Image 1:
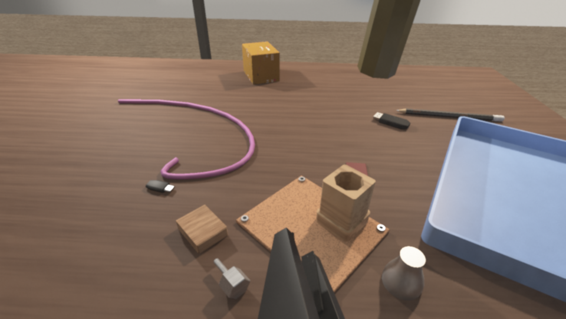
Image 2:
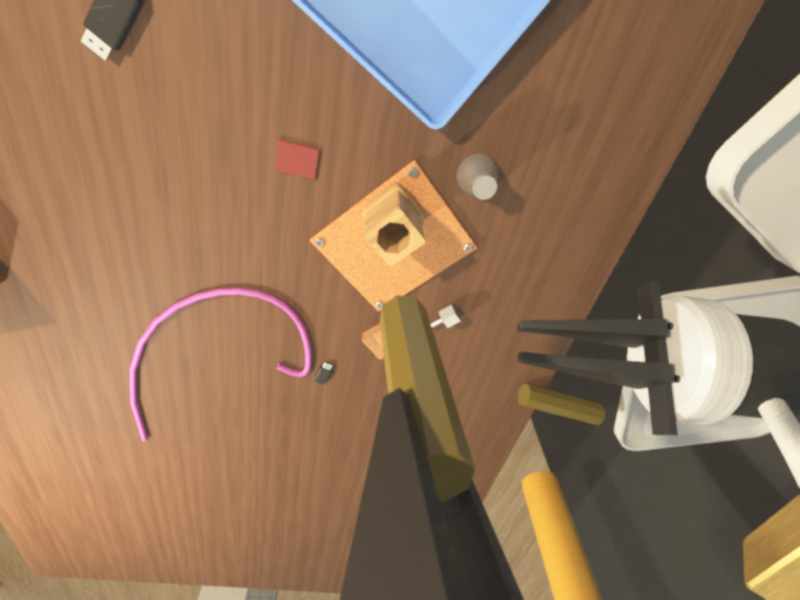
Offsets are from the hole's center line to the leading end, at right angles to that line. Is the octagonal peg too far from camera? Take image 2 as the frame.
No

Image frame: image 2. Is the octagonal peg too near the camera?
Yes

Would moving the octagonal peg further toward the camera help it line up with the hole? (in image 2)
No

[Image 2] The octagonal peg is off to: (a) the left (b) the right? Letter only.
b

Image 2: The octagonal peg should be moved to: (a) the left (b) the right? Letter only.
a

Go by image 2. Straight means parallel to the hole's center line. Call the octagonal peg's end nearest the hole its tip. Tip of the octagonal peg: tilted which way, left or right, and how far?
5° to the left

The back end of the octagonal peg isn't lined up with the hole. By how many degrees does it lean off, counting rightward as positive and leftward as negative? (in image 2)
+5°

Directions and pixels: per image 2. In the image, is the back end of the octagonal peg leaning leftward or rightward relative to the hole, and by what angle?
Rightward, 5°

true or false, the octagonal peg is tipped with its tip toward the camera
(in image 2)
false
